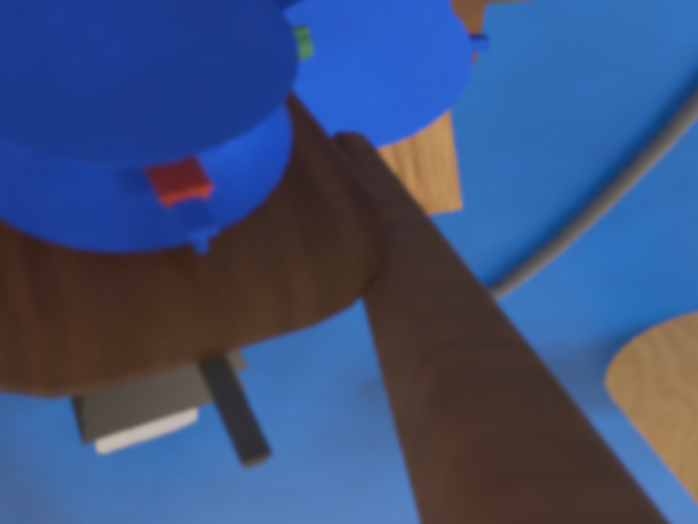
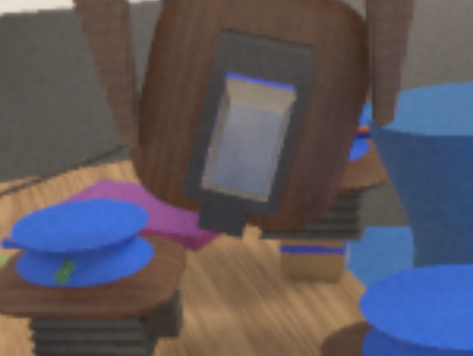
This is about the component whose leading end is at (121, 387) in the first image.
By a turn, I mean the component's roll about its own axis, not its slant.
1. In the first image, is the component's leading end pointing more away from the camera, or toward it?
Away

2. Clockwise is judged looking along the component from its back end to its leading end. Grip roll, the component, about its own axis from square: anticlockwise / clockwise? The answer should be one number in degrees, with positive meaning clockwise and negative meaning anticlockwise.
-18.3

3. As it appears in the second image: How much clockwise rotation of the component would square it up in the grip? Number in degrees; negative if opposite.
-18.3
